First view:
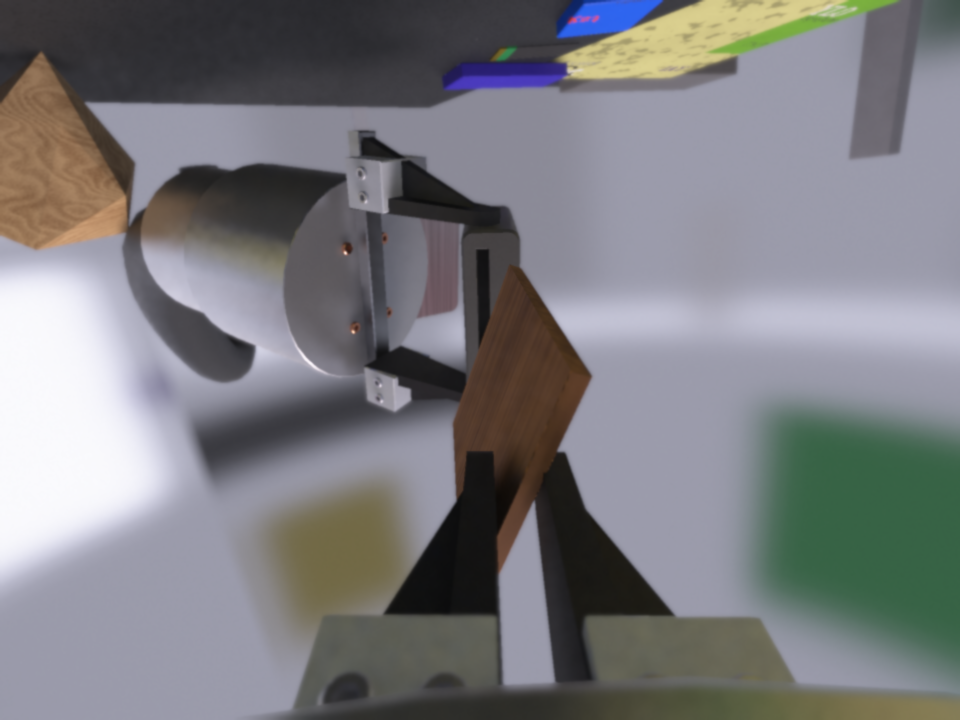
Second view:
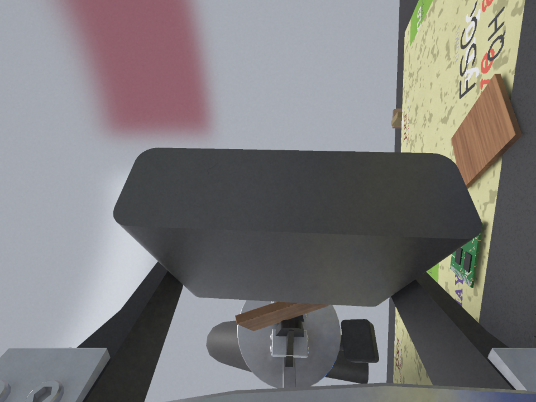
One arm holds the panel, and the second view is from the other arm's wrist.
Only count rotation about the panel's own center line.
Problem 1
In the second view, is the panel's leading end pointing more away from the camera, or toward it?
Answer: Toward
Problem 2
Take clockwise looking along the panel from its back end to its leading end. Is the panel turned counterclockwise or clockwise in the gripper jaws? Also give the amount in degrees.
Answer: 19° clockwise
